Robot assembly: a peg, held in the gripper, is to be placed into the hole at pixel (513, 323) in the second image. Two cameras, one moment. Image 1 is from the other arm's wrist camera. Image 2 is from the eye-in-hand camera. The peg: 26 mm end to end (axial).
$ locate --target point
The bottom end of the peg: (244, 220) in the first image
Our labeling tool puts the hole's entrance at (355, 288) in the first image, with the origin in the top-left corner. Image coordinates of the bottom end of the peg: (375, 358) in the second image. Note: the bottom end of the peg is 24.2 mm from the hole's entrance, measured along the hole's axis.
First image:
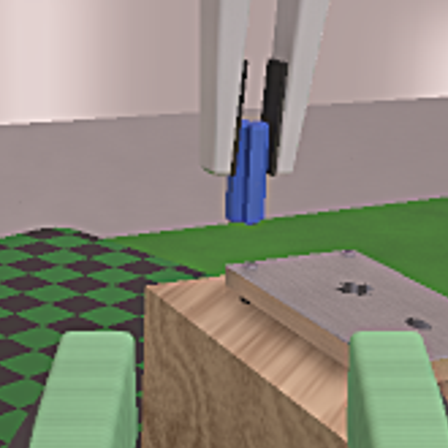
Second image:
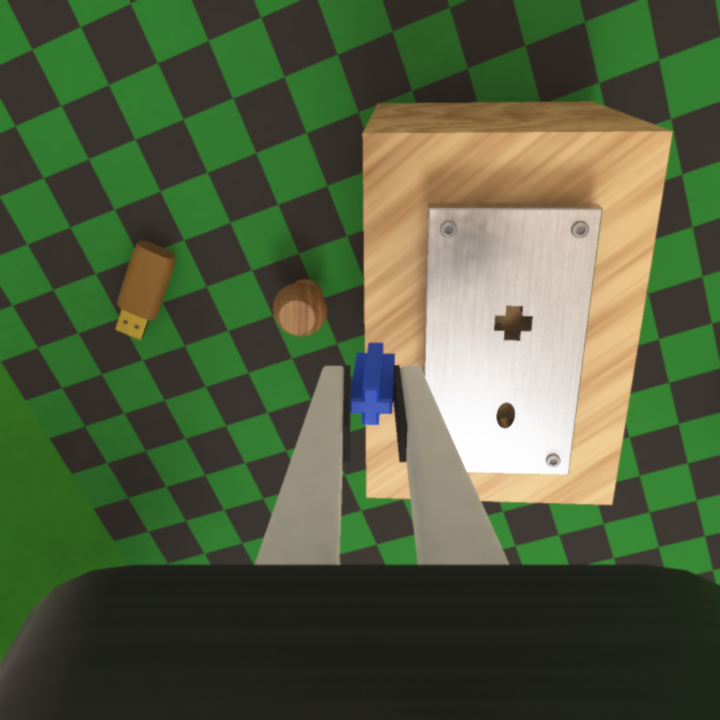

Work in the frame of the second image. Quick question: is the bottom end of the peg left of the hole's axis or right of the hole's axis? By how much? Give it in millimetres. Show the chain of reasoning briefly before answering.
Tip at (375, 358), hole at (513, 323)
Gap along the axis ≈ 24.2 mm
Pushed straight in, it lands at (379, 324)
Its miss has a component of 132.6 px left
Scale that way ≈ 3.52 px/mm
Offset = 132.6 / 3.52 = 37.7 mm
=> left, 37.7 mm
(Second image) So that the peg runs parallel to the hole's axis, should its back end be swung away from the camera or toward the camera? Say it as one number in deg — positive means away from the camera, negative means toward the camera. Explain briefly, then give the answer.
Tip at (375, 358)
20 mm back along its center line: (371, 394)
If it were straight, that would be at (371, 394)
The difference has a component of 0.2 px away from the camera
At about 3.85 px/mm, that's 0.2 / 3.85 = 0.1 mm
Its back end leans asin(0.1 / 20) = 0° that way
=> 0
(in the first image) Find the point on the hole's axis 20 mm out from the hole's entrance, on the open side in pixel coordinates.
(360, 221)
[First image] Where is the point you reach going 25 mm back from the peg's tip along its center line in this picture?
(249, 127)
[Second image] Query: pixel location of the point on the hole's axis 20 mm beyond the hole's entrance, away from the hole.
(523, 351)
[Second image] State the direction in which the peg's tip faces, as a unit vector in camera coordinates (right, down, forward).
[0.07, -0.42, 0.91]
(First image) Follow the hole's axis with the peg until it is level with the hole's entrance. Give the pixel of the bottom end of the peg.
(240, 306)
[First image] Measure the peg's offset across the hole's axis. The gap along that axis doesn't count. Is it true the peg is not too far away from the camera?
Yes
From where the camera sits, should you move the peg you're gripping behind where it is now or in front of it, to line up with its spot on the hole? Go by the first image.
Behind
